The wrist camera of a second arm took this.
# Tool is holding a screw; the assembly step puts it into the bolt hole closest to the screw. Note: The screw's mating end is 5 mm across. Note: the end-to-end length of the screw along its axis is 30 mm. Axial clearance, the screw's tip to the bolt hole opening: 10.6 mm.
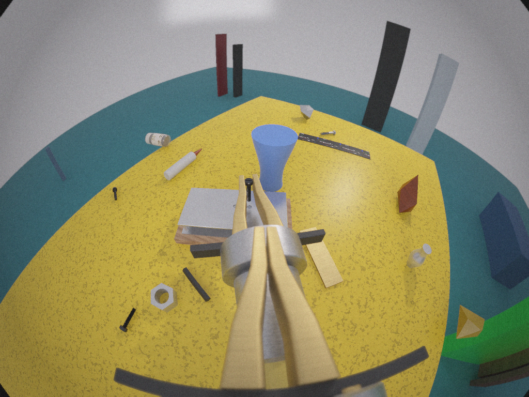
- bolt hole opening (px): x=249, y=207
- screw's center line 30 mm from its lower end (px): x=248, y=180
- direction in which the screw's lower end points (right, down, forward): [-0.05, 0.68, 0.73]
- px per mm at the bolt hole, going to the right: 0.9
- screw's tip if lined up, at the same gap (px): x=249, y=200
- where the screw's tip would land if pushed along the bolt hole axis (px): x=249, y=206
